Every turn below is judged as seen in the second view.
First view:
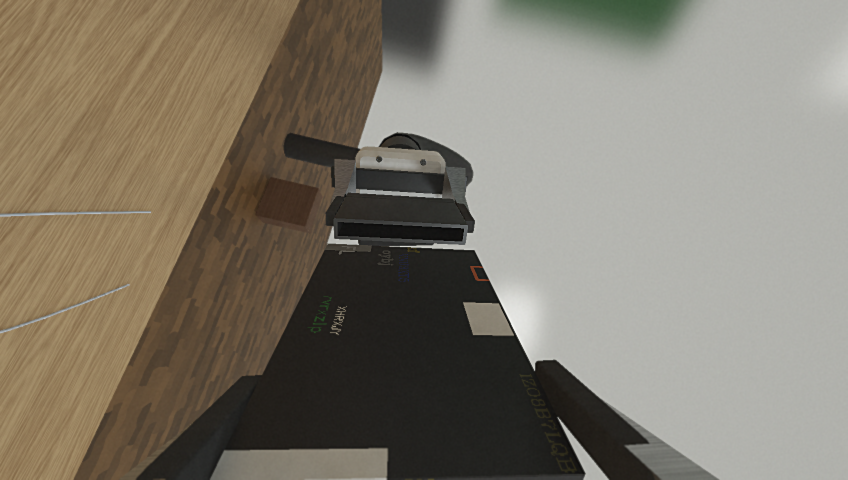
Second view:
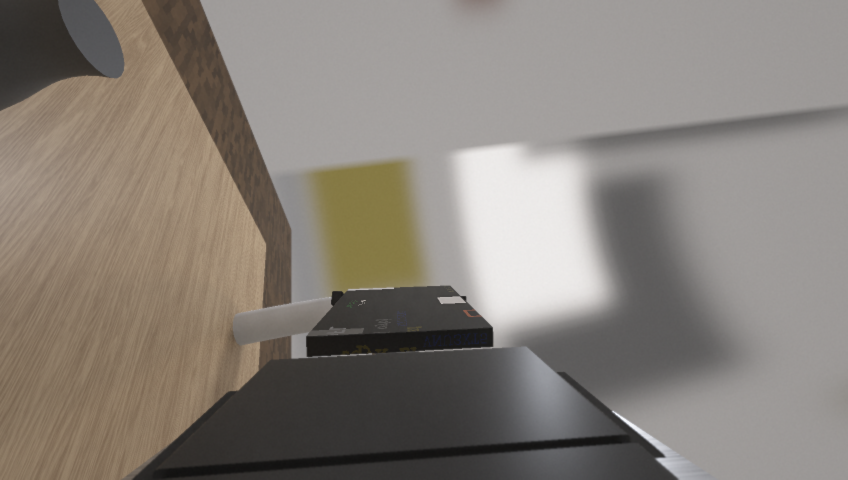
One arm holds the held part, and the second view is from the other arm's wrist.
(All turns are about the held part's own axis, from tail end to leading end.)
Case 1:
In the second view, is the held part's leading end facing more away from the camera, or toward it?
toward

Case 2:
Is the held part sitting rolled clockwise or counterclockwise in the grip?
counterclockwise
